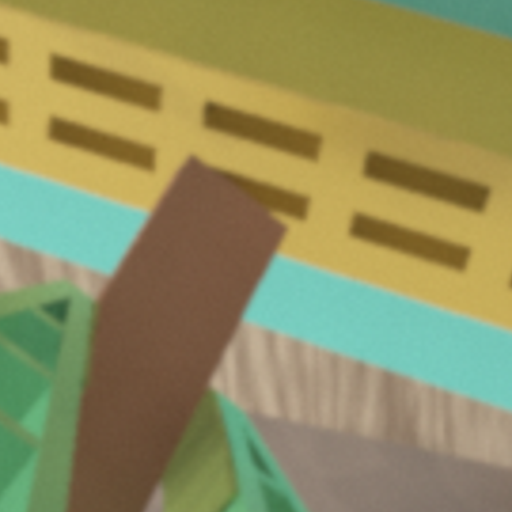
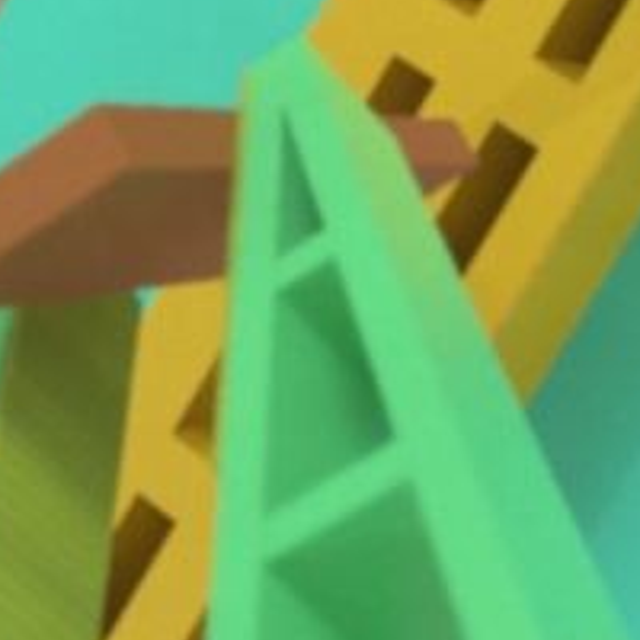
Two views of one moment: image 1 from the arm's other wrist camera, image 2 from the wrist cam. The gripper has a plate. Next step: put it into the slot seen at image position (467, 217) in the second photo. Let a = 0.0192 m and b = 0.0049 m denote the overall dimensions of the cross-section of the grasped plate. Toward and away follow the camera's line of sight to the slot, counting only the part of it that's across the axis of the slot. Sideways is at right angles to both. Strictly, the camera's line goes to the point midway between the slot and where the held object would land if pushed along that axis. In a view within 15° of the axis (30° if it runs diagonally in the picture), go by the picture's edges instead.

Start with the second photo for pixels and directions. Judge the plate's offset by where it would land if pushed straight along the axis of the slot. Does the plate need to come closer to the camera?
Yes.

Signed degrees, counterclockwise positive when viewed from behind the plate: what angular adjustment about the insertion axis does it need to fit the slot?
+27

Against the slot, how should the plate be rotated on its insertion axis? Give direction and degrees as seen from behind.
Anticlockwise 27°

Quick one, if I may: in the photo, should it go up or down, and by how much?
Down, 2.9 mm
